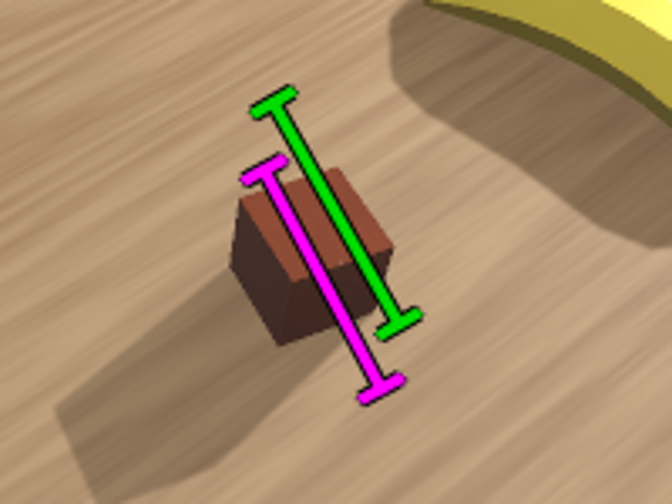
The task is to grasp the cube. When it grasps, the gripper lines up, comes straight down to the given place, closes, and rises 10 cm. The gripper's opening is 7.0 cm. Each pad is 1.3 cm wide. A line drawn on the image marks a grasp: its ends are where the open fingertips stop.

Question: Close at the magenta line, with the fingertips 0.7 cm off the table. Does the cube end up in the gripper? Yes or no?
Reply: Yes
